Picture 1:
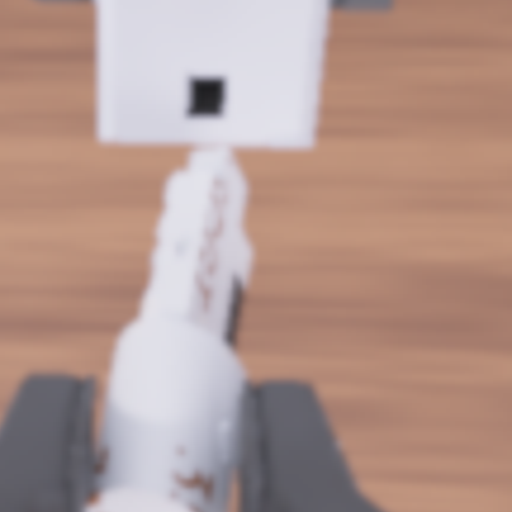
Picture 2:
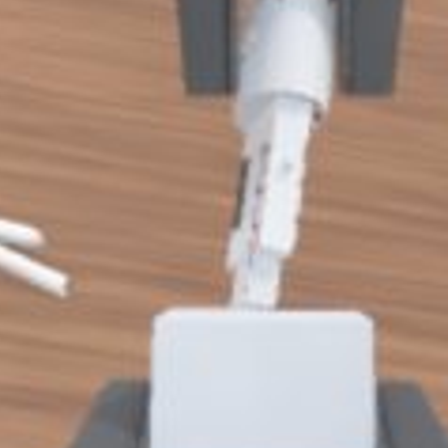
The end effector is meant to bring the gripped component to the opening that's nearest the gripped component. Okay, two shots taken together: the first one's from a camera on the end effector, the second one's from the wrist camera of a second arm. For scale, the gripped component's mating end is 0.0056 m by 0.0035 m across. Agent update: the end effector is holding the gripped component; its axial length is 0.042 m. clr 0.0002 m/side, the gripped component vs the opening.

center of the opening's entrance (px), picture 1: [206, 97]
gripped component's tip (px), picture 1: [220, 168]
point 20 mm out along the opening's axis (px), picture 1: [203, 256]
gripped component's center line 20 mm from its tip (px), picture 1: [190, 333]
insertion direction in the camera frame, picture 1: [0.02, -0.76, 0.65]
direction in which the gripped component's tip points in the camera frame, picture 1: [0.15, -0.73, 0.66]
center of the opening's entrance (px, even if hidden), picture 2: [264, 375]
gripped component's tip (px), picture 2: [252, 309]
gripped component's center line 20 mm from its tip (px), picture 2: [274, 150]
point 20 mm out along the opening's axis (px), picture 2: [265, 210]
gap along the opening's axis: 8.2 mm
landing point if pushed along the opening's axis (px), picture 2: [251, 378]
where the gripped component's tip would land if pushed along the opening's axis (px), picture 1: [220, 106]
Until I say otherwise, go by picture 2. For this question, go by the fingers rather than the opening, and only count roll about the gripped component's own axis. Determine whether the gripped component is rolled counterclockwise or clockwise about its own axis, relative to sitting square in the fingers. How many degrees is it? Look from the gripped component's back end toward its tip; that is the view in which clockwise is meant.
Can't tell exactly from this view: probably between 1° counterclockwise and 29° counterclockwise. I'd look again from closer, or from another side.
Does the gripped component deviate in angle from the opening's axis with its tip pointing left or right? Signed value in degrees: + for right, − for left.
-7
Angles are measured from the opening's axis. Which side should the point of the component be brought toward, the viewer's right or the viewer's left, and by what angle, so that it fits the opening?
The viewer's right, 7°
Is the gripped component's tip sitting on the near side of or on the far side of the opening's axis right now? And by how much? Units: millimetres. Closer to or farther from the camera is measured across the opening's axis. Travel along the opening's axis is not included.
far side, 1.2 mm
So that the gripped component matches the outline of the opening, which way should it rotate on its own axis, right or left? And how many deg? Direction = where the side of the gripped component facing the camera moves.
Unclear from this view: somewhere between 45° left and 17° left. I'd look again from closer, or from another side.
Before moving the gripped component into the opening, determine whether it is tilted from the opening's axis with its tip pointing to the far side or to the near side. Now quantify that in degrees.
far side, 1°
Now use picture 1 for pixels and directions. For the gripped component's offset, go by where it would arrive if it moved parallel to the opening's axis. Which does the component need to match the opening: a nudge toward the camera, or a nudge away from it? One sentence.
It needs a nudge toward the camera.
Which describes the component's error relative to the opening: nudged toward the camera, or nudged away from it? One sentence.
It's nudged away from the camera.
